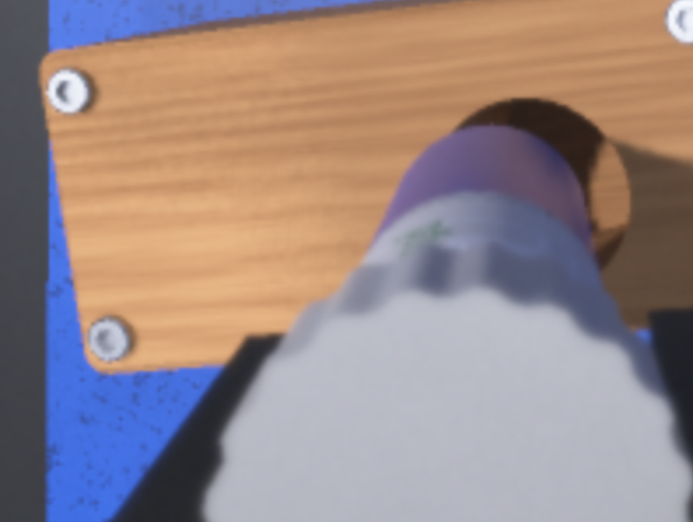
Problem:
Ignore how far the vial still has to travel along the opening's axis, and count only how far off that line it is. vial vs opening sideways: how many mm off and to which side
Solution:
1 mm, left
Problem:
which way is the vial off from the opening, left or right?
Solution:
left
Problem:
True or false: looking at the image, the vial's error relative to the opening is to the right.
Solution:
False
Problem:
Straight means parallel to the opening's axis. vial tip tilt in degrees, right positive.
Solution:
-14
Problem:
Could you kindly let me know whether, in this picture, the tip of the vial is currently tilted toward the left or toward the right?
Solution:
The tip is tilted toward the left.
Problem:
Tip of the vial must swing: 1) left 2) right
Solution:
2
